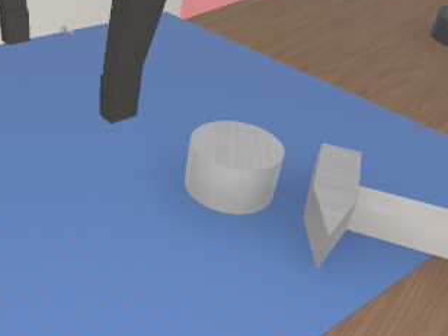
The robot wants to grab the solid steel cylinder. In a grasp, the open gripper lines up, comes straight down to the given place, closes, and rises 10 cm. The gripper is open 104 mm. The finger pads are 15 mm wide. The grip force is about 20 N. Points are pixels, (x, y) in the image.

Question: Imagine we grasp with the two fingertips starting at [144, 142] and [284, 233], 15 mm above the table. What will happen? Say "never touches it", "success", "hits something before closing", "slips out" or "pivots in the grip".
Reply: slips out
